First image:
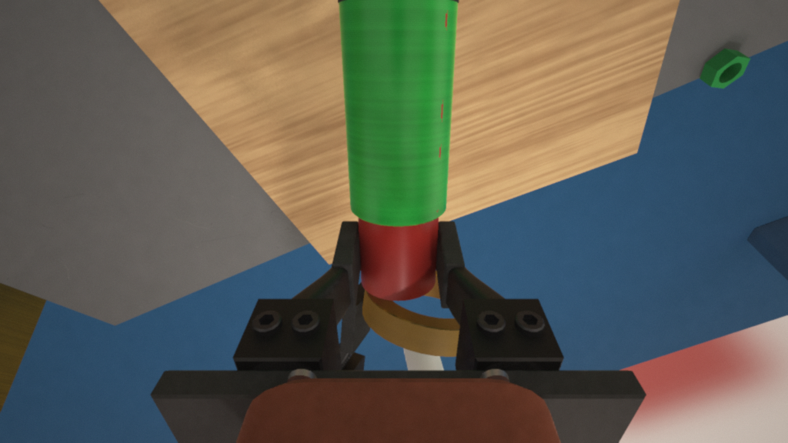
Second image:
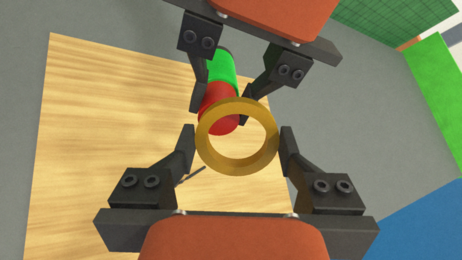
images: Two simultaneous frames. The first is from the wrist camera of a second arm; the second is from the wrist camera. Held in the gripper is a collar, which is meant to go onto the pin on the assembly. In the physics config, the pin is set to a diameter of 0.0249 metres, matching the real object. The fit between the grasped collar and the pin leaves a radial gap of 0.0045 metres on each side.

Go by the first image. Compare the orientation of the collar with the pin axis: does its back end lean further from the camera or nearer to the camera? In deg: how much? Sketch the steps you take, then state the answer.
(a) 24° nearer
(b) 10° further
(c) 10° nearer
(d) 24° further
Leading end at [432, 293]
10 mm back along its center line: [427, 319]
If it were straight, that would be at [431, 316]
The difference has a component of 3.1 px nearer to the camera
At about 1.79 px/mm, that's 3.1 / 1.79 = 1.7 mm
Its back end leans asin(1.7 / 10) = 10° that way, so its leading end points further from the camera
Final answer: c
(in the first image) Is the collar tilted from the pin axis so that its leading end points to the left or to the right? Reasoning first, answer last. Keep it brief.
Leading end at [432, 293]
10 mm back along its center line: [427, 319]
If it were straight, that would be at [431, 316]
The difference has a component of 3.9 px to the left
At about 2.81 px/mm, that's 3.9 / 2.81 = 1.4 mm
Its back end leans asin(1.4 / 10) = 8° that way, so its leading end points to the right
Final answer: Right
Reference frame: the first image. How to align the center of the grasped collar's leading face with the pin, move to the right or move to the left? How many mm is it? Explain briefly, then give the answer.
Leading end at [432, 293], pin at [398, 278]
Gap along the axis ≈ 7.4 mm
Pushed straight on, it lands at [433, 275]
Its miss has a component of 34.6 px to the right
Scale that way ≈ 2.96 px/mm
Offset = 34.6 / 2.96 = 11.7 mm
Final answer: Left, 11.7 mm
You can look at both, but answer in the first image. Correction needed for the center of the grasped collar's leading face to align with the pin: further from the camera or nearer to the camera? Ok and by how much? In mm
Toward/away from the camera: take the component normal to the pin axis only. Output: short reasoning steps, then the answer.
The first image: leading end at [432, 293], pin at [398, 278]
The second image: leading end at [237, 134], pin at [218, 119]
Let g be the gap along the axis, d the offset away from the first image's camera, and s the offset to the right in the first image
s ≈ 11.7 mm
In the first image it looks 5.2 mm out along the axis: 0.84 g - 0.54 d + 0.03 s = 5.2
In the second image it looks 9.0 mm out along the axis: 0.58 g + 0.78 d + 0.23 s = 9.0
Solving: g = 7.4 mm, d = 2.6 mm
Final answer: Nearer, 2.6 mm
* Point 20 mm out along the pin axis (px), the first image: [398, 325]
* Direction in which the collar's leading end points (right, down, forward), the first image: [0.15, -0.95, -0.26]
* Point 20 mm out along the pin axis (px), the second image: [219, 142]
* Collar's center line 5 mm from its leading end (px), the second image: [237, 138]
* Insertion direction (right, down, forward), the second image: [-0.06, -0.63, 0.77]
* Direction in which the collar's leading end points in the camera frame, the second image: [0.02, -0.46, 0.89]
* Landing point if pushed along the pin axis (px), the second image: [236, 127]
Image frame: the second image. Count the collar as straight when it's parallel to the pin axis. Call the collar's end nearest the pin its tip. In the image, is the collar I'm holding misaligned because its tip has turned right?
Yes
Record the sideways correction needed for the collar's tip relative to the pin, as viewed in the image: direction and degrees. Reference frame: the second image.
Left, 4°
